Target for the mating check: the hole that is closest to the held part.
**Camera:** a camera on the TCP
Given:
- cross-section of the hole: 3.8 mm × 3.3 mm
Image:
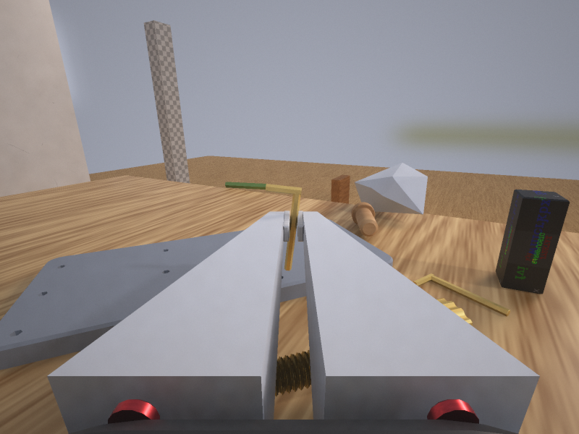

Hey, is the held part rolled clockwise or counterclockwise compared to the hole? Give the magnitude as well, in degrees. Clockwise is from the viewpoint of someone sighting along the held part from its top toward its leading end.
Unclear from this view: somewhere between 65° clockwise and 0°. I'd look again from closer, or from another side.

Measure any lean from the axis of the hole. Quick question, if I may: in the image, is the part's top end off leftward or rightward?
It is off 7° rightward.

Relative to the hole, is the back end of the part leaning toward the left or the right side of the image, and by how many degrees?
Toward the right side, 7 degrees

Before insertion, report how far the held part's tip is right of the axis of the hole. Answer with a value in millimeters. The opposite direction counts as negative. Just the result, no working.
4

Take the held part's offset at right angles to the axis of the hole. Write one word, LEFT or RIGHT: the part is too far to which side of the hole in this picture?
RIGHT

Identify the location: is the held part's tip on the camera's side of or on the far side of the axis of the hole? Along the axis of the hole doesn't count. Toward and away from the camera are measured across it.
camera's side

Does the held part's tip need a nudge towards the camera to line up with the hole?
no

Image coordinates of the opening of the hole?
[279, 277]

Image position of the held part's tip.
[287, 269]

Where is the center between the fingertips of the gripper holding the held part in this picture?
[293, 217]

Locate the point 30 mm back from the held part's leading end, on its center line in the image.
[295, 206]

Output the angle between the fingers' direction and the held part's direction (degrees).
89°

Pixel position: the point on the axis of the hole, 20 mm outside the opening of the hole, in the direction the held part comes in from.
[278, 238]

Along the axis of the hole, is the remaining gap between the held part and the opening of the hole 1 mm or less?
no

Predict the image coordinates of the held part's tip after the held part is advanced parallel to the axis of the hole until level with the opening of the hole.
[288, 283]

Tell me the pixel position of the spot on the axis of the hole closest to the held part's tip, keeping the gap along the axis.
[279, 263]
